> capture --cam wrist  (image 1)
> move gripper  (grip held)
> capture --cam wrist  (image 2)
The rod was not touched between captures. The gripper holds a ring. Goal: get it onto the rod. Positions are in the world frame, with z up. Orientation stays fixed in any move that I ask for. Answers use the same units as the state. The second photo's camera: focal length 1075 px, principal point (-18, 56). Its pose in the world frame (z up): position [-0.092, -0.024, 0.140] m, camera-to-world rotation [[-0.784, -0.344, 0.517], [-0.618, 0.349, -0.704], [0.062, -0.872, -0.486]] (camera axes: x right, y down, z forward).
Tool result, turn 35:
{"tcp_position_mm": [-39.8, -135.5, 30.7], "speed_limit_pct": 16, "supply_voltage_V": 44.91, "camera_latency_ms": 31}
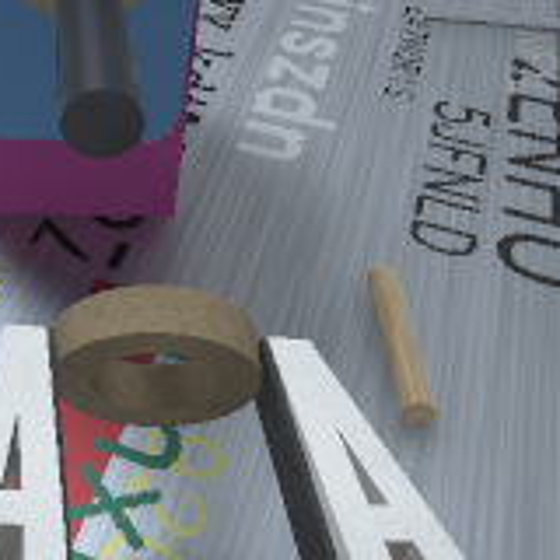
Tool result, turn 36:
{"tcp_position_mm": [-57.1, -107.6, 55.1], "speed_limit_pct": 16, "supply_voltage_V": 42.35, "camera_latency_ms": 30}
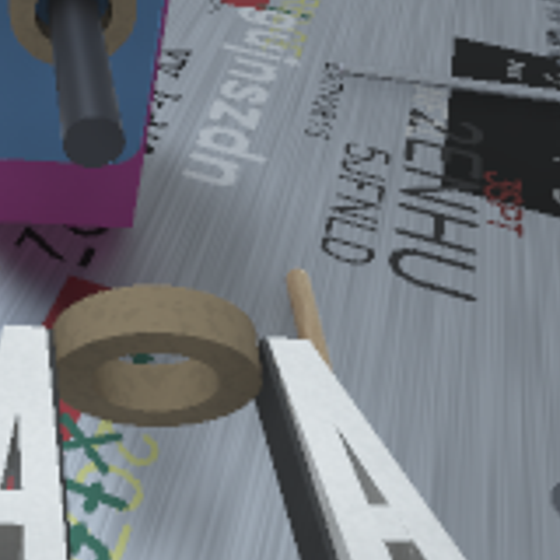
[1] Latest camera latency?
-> 30 ms
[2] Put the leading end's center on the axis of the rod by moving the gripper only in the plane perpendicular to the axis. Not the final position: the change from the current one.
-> [2.4, 1.9, -0.1]
